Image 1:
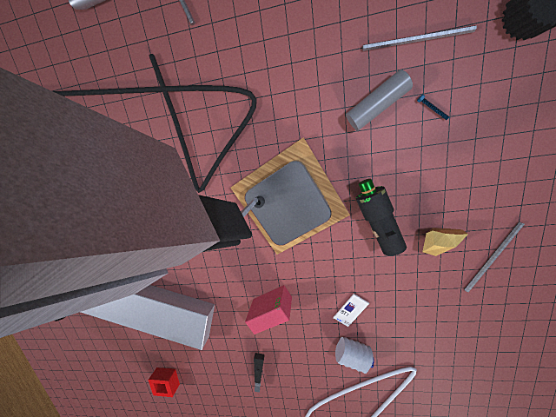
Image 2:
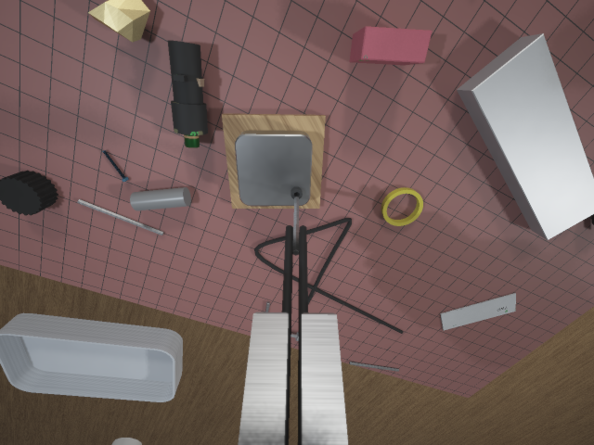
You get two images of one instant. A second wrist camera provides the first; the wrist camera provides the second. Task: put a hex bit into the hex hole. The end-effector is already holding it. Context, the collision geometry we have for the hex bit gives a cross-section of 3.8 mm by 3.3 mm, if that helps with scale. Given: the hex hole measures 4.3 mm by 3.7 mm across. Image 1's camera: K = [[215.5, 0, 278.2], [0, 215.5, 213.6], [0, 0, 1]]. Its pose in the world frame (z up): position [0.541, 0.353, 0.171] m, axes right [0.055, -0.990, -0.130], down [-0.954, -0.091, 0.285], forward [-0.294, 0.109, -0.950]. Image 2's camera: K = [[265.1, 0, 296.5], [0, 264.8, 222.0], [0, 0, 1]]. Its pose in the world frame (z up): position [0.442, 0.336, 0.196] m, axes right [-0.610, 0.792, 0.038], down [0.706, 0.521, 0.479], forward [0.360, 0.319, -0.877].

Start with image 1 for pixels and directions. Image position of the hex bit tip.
[255, 199]
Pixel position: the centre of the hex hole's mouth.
[258, 202]
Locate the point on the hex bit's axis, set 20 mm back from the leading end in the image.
[250, 205]
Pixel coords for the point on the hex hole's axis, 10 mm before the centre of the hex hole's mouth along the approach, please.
[255, 206]
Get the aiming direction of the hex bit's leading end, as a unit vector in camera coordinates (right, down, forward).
[0.09, -0.27, 0.96]
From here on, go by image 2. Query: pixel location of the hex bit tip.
[296, 198]
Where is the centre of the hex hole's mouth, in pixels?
[296, 194]
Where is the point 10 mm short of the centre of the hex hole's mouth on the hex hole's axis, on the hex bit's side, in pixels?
[297, 200]
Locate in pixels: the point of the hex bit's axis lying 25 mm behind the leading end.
[296, 213]
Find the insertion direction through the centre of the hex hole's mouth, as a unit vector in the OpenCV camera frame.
[-0.04, -0.48, 0.88]
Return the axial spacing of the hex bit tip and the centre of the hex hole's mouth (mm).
1 mm
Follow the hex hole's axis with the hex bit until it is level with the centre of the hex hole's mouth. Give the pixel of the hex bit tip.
[296, 198]
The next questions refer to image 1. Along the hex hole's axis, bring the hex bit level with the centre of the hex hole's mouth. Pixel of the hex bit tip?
[256, 199]
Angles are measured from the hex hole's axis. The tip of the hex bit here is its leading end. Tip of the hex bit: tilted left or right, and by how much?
Left by 2°
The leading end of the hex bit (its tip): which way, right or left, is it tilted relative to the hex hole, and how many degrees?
Left, 2°
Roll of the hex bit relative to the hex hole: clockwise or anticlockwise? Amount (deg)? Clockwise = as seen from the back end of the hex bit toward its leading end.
Hard to tell from this view: probably between 34° clockwise and 14° anticlockwise. A closer look or another angle would help.
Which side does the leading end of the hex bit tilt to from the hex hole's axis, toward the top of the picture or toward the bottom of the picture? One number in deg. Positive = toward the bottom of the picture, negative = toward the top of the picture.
1
